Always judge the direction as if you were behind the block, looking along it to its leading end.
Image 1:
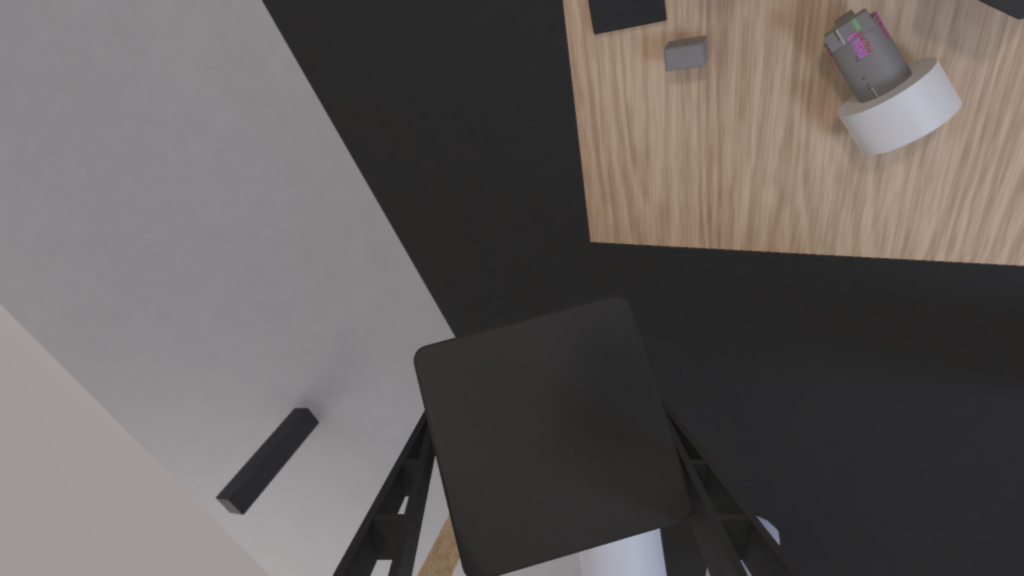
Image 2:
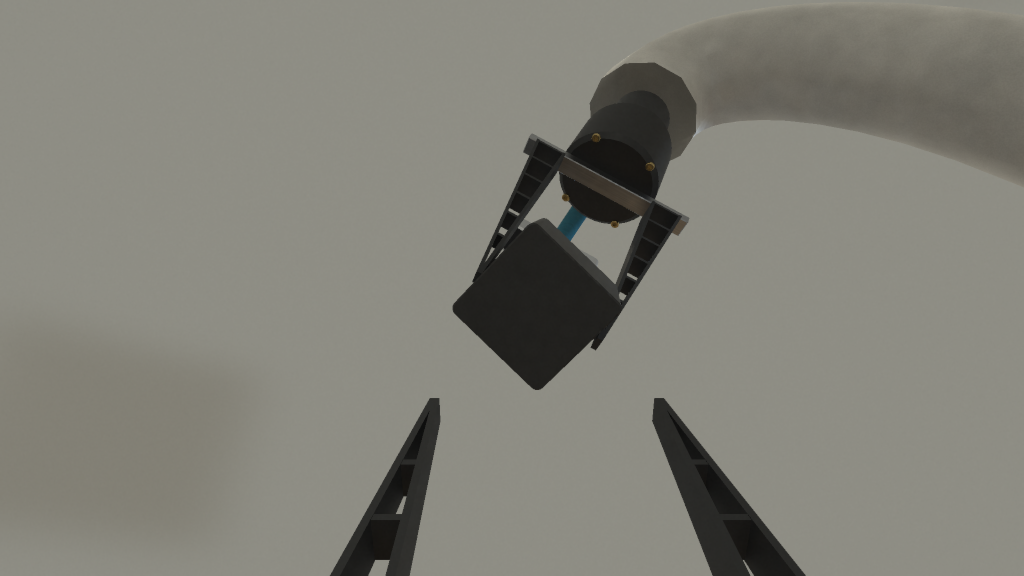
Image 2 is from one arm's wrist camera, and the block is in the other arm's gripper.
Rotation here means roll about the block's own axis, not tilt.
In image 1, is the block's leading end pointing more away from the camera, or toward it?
Away

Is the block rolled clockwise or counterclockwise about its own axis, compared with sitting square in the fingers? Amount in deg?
Counterclockwise, 15.3°

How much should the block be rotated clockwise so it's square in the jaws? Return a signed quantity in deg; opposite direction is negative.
15.3
